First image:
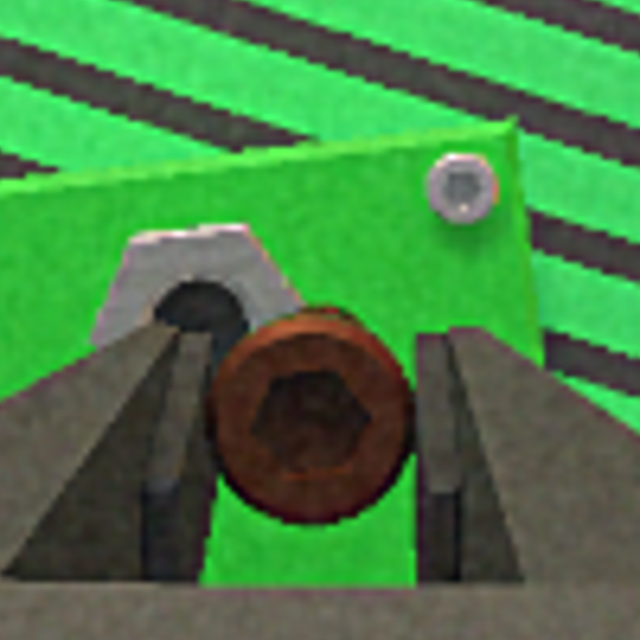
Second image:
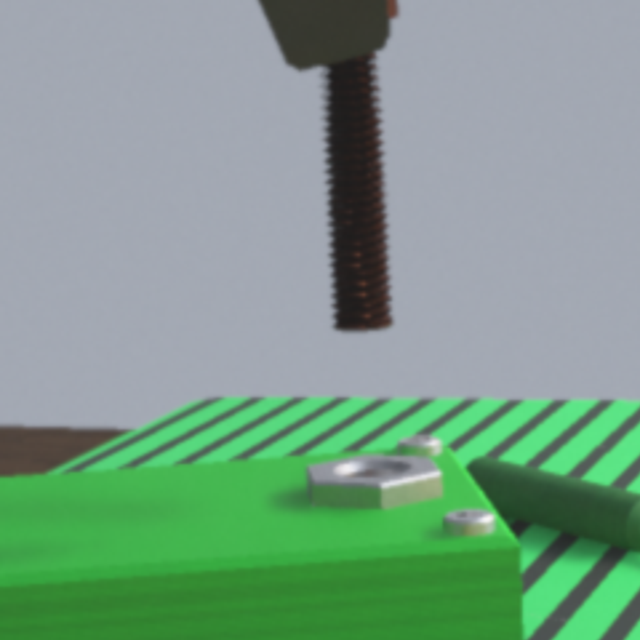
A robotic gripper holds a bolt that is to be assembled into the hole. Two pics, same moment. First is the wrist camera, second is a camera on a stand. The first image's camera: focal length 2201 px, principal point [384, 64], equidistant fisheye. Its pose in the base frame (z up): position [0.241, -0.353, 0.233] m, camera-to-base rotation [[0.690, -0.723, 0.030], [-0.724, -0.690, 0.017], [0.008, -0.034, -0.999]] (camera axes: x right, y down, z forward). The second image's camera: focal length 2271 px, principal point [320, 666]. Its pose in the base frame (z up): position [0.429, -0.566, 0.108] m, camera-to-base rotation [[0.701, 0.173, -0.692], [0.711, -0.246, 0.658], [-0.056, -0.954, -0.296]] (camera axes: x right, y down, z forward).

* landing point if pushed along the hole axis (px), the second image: [371, 487]
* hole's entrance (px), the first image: [199, 329]
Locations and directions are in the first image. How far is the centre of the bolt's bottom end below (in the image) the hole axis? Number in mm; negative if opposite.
0.1
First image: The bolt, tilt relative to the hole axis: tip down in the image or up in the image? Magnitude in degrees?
0°
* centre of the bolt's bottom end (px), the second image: [362, 327]
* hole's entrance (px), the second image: [372, 468]
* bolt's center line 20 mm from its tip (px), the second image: [354, 166]
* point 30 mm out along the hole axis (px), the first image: [168, 364]
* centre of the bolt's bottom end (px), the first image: [322, 353]
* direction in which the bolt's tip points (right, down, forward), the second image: [0.06, 0.95, 0.30]
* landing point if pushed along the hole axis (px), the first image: [327, 330]
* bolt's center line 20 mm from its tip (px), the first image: [317, 382]
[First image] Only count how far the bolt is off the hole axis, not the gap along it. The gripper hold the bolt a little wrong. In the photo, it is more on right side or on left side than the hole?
Right side
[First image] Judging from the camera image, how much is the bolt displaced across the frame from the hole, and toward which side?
11.2 mm toward the right
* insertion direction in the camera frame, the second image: [0.06, 0.95, 0.30]
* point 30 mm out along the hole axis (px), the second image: [360, 242]
